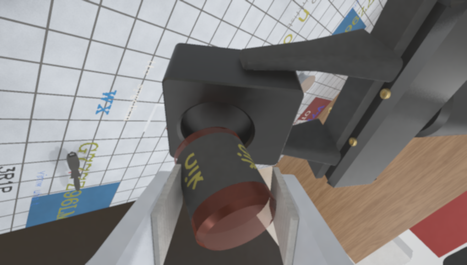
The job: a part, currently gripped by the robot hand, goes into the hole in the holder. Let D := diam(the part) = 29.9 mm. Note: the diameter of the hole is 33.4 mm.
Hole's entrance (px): (216, 132)
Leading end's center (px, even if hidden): (207, 150)
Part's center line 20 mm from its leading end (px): (222, 185)
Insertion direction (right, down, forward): [0.00, -0.71, 0.71]
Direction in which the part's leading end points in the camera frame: [-0.37, -0.63, 0.68]
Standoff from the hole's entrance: 9.1 mm
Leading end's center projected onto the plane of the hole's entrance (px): (208, 135)
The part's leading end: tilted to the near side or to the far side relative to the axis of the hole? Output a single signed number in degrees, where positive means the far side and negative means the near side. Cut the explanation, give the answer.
+5
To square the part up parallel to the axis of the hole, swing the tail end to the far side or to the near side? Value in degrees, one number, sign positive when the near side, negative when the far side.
-5
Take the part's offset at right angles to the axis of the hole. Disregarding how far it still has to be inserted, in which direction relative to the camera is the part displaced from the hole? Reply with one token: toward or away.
away
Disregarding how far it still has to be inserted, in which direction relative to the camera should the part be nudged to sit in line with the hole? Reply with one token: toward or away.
toward
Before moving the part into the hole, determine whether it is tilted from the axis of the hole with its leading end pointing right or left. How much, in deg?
21° left
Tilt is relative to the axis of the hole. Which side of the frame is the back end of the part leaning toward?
Right
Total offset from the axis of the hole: 4.2 mm
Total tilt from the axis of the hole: 22°
